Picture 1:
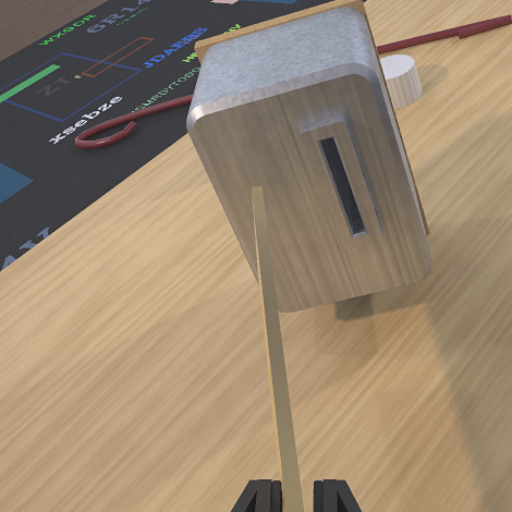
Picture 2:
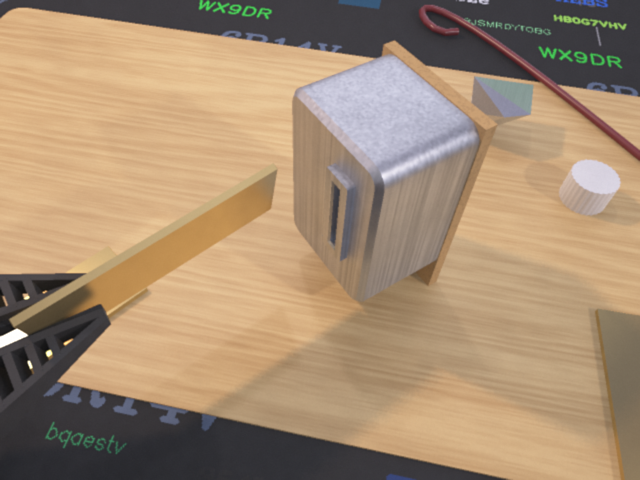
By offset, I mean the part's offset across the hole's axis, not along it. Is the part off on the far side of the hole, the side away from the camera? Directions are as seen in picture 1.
Yes
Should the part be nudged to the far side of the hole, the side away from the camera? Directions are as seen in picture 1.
No
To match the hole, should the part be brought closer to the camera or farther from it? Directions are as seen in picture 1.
Closer
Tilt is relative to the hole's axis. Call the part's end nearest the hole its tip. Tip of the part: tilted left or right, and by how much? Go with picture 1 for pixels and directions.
Left by 7°
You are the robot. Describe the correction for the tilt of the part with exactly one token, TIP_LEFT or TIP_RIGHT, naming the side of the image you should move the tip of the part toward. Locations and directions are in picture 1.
TIP_RIGHT
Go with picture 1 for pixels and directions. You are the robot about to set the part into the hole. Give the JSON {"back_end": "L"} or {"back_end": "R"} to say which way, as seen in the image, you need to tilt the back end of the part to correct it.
{"back_end": "L"}
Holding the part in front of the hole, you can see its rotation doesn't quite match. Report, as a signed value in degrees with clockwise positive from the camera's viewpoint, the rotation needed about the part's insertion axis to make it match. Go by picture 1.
-16 degrees
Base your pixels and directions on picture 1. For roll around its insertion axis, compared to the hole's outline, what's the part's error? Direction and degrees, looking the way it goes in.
Clockwise 16°
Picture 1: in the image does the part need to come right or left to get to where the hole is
right
